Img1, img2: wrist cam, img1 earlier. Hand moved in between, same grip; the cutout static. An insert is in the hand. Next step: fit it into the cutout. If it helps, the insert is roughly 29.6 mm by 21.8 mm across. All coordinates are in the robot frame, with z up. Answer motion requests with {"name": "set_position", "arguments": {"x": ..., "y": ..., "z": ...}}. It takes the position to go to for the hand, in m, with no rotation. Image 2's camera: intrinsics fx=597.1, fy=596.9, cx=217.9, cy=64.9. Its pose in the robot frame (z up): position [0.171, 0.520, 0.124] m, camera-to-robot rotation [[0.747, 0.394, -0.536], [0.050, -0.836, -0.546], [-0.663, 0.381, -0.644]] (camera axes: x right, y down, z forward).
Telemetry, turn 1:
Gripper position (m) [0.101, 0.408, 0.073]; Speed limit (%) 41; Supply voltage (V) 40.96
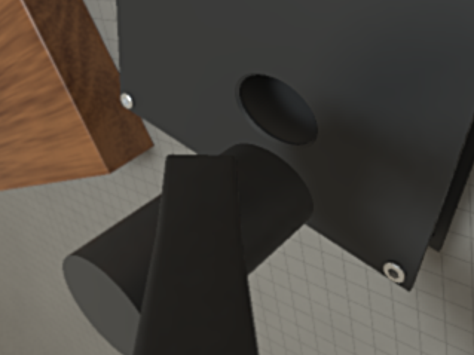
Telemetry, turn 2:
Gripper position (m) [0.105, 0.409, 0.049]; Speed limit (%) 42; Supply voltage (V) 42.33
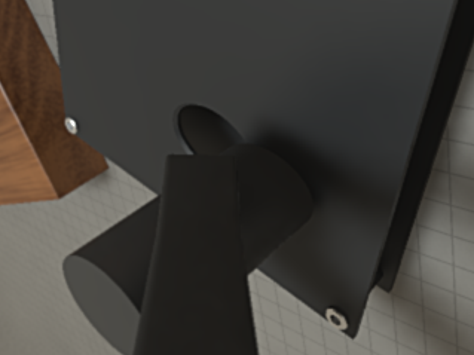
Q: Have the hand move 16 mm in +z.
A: {"name": "set_position", "arguments": {"x": 0.105, "y": 0.409, "z": 0.065}}

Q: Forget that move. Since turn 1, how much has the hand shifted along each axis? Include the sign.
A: [0.004, 0.001, -0.024]
